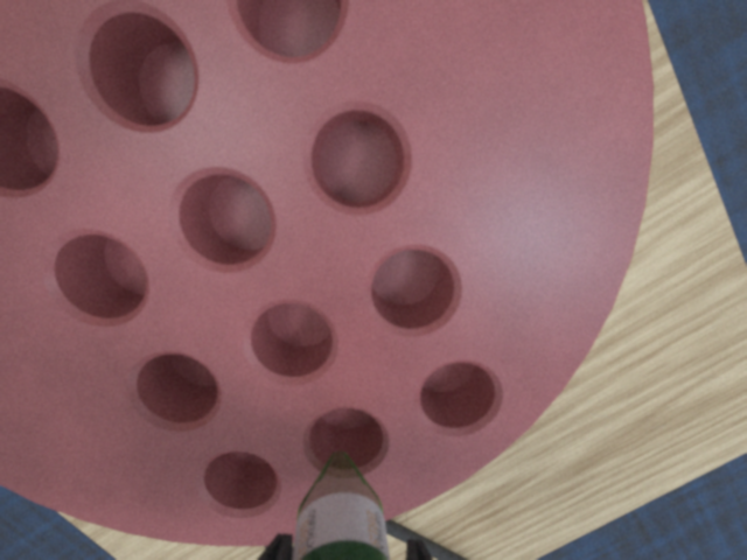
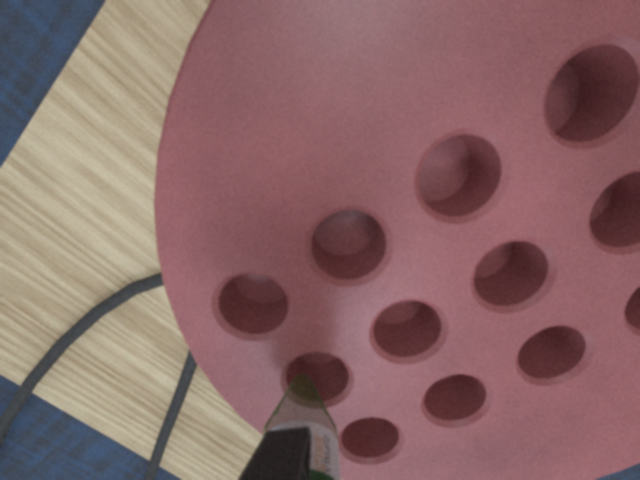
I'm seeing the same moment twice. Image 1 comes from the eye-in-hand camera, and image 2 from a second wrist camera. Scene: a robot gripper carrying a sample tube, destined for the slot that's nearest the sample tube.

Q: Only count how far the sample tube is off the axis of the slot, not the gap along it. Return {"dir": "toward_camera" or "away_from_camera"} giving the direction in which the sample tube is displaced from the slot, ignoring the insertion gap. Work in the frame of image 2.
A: {"dir": "toward_camera"}

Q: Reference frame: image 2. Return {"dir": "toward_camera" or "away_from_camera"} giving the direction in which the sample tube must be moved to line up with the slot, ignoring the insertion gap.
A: {"dir": "away_from_camera"}

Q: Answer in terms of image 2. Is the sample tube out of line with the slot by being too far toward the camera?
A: Yes

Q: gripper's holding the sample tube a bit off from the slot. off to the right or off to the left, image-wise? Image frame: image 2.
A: to the left

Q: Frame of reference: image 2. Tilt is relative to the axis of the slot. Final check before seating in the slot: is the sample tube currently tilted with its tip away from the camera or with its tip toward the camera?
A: It is tilted with its tip 3.5° toward the camera.

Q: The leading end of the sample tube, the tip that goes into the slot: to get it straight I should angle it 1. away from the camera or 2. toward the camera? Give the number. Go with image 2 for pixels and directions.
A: 1

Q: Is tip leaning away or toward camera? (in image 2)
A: toward
